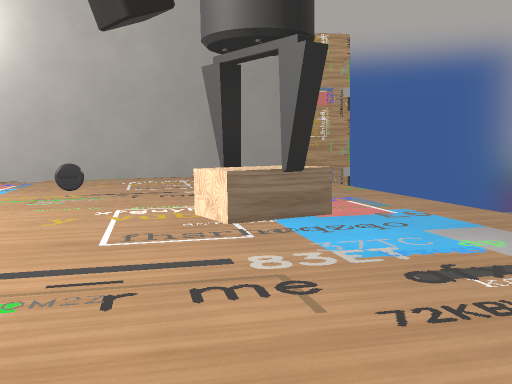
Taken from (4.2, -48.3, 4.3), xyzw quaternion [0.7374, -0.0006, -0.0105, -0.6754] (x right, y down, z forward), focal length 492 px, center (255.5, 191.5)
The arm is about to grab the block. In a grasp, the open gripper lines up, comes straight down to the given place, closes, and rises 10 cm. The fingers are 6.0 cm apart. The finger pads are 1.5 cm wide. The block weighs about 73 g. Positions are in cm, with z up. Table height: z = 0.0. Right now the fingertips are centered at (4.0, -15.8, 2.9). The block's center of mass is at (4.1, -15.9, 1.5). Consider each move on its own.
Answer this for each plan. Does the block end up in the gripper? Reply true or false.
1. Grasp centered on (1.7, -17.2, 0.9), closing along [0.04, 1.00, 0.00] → false
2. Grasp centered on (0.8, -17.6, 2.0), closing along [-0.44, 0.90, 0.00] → true
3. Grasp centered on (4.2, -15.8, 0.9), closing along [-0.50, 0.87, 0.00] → true
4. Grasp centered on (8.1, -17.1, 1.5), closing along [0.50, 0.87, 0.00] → false
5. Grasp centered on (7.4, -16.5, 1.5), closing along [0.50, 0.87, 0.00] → false
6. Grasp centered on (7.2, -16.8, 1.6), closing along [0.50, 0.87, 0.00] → false
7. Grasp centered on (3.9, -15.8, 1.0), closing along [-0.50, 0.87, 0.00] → true
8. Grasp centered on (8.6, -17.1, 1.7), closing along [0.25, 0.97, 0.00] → false
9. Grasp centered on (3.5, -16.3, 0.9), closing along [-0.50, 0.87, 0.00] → true
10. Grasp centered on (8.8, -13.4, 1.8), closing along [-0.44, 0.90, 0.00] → false
